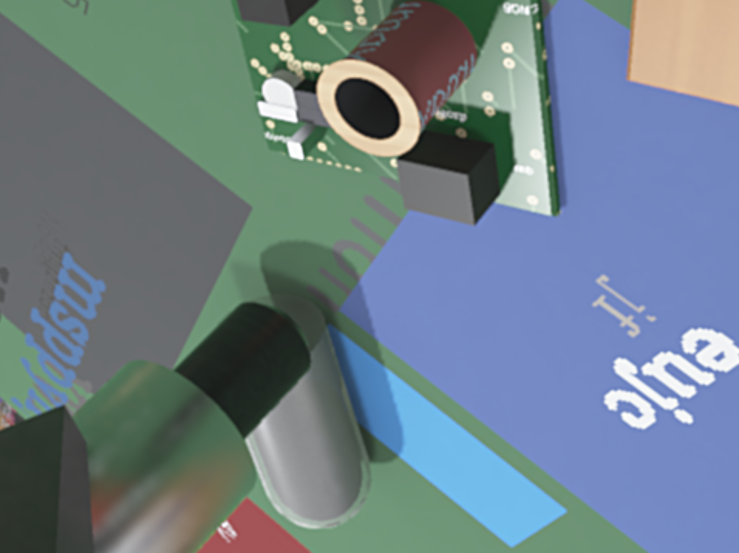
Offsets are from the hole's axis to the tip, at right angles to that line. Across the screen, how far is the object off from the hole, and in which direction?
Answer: 9.1 mm to the right

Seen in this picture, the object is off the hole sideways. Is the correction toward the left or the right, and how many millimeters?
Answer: Toward the left, 9.1 mm

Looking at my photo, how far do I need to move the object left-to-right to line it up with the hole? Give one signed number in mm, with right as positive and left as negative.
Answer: -9.1 mm

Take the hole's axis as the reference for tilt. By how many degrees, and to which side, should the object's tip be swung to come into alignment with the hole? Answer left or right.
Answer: 2 degrees, left

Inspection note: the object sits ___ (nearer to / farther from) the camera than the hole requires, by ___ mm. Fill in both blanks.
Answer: Nearer to, 15.2 mm
